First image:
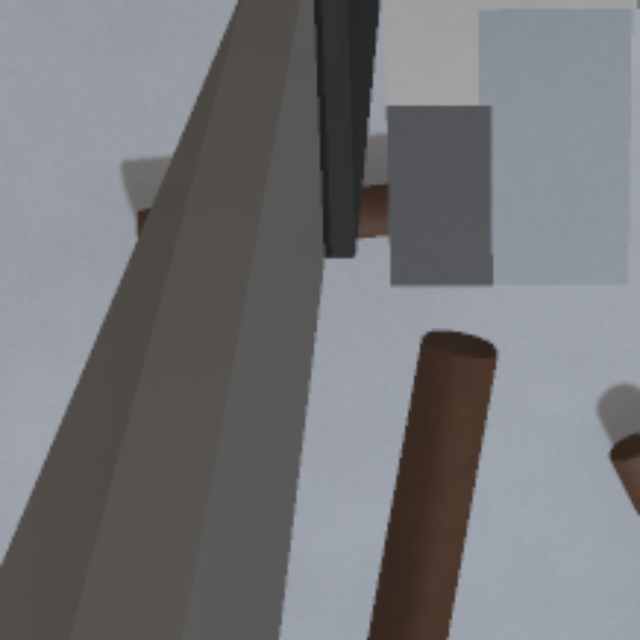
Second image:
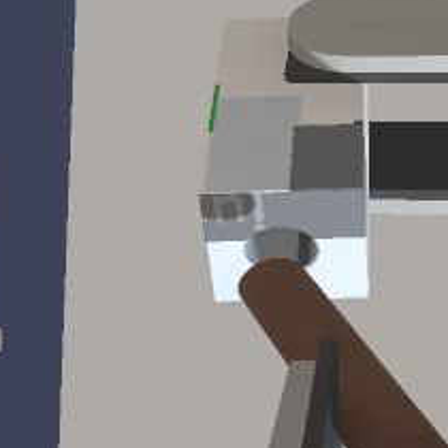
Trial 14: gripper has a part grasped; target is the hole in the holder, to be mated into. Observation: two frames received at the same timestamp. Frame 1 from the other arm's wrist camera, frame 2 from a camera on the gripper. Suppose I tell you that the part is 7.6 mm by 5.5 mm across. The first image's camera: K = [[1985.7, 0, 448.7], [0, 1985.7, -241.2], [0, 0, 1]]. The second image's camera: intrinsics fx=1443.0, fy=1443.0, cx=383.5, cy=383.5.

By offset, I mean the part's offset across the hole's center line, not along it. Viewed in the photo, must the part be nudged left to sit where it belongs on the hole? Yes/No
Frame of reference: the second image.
No

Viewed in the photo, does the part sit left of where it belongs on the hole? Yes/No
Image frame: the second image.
Yes

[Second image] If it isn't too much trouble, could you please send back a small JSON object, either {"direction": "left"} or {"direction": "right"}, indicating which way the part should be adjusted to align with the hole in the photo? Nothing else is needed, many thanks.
{"direction": "right"}

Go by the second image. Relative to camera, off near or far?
Near

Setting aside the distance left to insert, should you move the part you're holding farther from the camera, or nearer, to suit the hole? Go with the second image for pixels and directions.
Farther

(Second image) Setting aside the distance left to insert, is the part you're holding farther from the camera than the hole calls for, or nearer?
Nearer

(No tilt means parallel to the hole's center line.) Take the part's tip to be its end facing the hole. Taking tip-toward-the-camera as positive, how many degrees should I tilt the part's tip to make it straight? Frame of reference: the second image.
15 degrees

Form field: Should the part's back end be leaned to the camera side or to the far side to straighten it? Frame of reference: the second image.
The back end should be leaned 15° to the far side.

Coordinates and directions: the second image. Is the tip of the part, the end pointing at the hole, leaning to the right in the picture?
No
